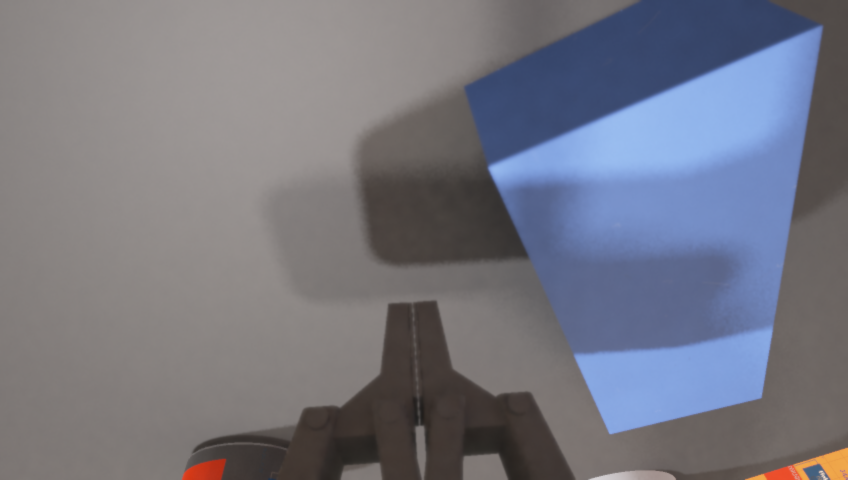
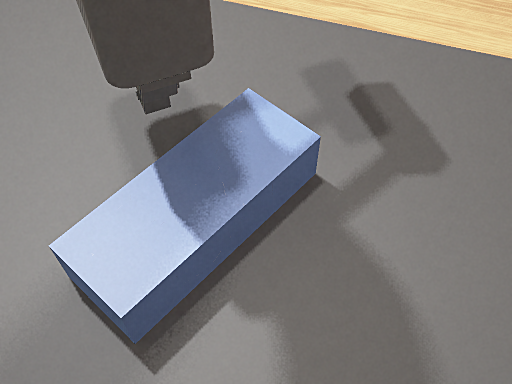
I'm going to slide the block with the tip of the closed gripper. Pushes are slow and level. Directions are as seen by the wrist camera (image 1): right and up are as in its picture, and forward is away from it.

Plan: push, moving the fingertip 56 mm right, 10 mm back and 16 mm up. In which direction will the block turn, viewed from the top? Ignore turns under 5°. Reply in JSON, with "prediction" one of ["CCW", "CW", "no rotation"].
{"prediction": "CW"}

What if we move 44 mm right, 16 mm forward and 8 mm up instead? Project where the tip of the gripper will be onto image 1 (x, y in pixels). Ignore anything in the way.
(552, 285)
